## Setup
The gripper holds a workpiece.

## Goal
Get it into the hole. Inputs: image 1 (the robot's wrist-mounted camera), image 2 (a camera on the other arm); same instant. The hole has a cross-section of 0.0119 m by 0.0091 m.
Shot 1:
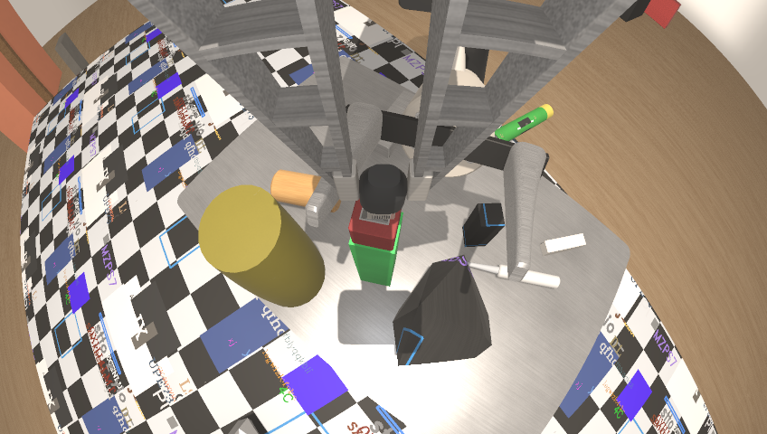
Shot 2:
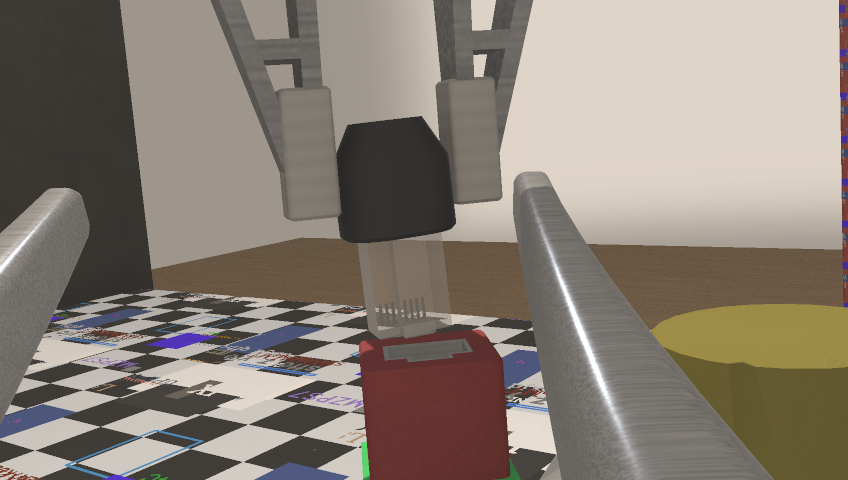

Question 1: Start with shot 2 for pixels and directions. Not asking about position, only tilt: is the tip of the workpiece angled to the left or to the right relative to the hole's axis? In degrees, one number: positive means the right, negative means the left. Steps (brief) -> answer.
Tip at (410, 329)
30 mm back along its center line: (386, 135)
If it were straight, that would be at (394, 134)
The difference has a component of 8.5 px to the left
At about 6.67 px/mm, that's 8.5 / 6.67 = 1.3 mm
Its rear end leans asin(1.3 / 30) = 2° that way, so its tip points to the right
Final answer: 2

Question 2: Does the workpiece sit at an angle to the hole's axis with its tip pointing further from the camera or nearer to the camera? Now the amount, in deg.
0°

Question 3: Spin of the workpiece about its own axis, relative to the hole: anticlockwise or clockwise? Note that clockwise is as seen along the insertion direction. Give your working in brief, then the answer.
Across its tip, its midline runs from (374, 336) to (445, 322)
Matched to the hole, that would run from (372, 334) to (447, 324)
So it's rolled about 12° anticlockwise
Final answer: Anticlockwise

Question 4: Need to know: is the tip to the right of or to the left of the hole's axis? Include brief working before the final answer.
Tip at (410, 329), hole at (426, 349)
Gap along the axis ≈ 3.4 mm
Pushed straight in, it lands at (411, 350)
Its miss has a component of 14.7 px to the left
Scale that way ≈ 6.46 px/mm
Offset = 14.7 / 6.46 = 2.3 mm
Final answer: Left
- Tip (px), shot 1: (380, 212)
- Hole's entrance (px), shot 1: (375, 213)
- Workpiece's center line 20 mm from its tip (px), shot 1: (382, 191)
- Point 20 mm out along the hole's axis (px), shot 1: (374, 193)
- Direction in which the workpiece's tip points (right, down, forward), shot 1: [-0.04, 0.37, 0.93]
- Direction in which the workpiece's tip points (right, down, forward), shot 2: [0.12, 0.98, 0.13]
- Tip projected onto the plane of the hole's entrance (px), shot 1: (380, 215)
